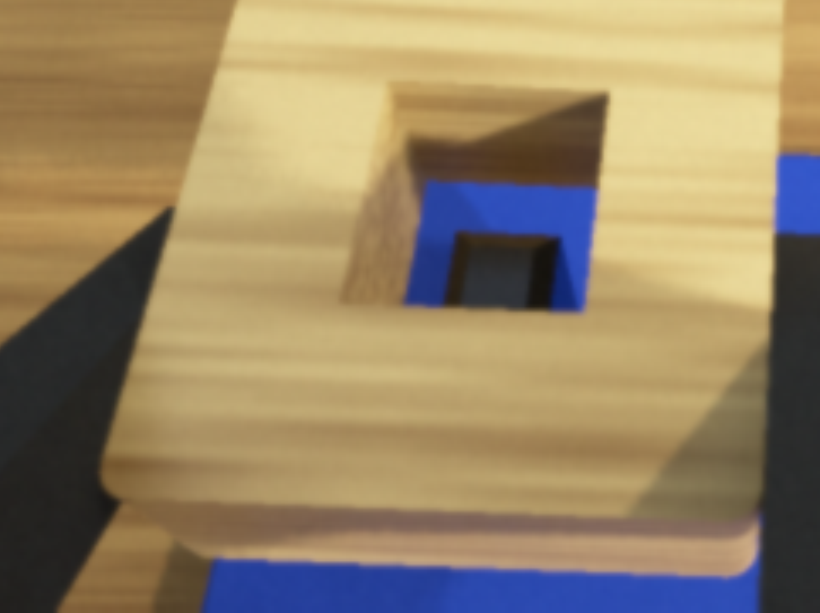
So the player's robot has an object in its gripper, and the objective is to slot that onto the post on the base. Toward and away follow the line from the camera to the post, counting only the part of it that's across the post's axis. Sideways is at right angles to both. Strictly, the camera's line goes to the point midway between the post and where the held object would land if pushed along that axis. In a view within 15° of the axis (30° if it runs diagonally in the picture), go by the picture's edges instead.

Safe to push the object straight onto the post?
Yes. It's lined up and straight, so push it straight on.

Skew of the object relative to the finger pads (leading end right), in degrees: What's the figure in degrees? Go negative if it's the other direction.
0
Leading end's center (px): [511, 283]
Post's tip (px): [497, 277]
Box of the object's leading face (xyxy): [179, 41, 778, 578]
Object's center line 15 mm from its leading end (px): [490, 219]

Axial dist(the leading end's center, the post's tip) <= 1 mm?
Yes
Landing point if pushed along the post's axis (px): [511, 283]
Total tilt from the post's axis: 0°
